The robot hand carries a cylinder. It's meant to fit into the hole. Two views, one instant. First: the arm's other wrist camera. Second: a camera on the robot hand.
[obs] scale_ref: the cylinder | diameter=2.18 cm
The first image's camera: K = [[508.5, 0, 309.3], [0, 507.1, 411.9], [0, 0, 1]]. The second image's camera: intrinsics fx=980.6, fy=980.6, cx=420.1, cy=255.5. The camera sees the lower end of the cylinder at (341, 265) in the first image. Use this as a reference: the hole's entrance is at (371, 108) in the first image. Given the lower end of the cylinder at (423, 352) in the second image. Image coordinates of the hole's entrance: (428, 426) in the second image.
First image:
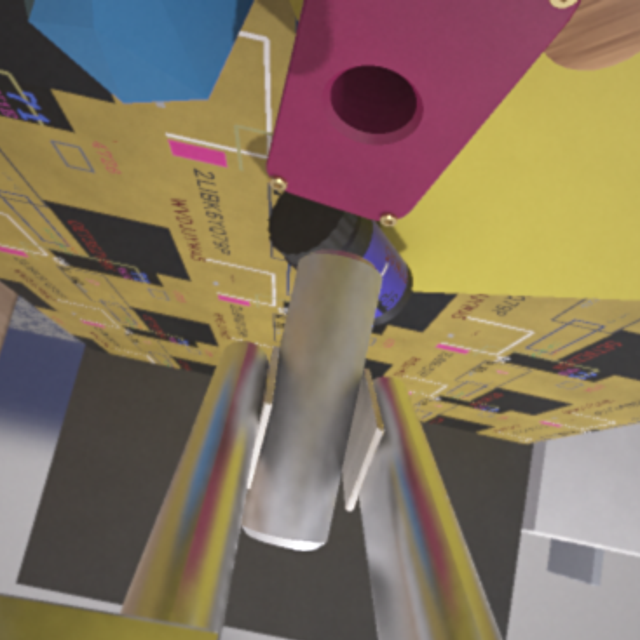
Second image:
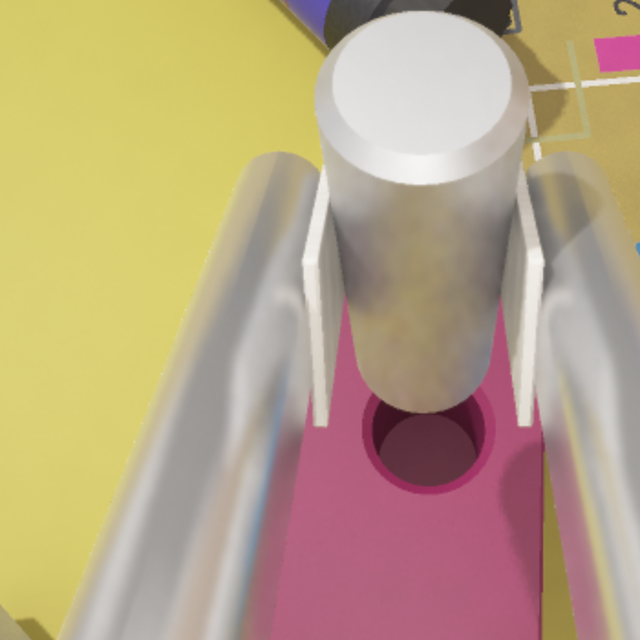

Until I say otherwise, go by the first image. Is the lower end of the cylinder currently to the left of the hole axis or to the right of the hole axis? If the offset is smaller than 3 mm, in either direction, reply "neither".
neither

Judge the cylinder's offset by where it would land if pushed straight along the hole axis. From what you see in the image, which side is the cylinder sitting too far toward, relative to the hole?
The right

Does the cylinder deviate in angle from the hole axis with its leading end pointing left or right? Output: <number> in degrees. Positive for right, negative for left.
0

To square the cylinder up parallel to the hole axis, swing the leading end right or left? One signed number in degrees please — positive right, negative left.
0

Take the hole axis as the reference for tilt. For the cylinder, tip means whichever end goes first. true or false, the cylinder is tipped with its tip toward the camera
true

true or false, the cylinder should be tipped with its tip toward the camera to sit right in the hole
false

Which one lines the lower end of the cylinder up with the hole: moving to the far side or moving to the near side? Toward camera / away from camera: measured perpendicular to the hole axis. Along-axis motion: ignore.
near side
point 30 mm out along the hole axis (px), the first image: (349, 210)
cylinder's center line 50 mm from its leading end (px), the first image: (299, 457)
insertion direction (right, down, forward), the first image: [0.21, -0.97, 0.16]
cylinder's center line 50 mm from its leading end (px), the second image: (422, 189)
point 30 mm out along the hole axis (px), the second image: (429, 386)
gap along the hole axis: 44.2 mm
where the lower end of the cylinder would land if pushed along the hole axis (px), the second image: (423, 419)
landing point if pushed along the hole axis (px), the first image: (374, 114)

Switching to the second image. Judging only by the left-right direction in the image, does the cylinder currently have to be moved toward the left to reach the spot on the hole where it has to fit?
No

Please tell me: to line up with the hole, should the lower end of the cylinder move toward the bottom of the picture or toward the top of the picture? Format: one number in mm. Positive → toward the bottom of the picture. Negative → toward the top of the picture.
1.5

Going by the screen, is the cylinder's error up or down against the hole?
The error is up on the screen.
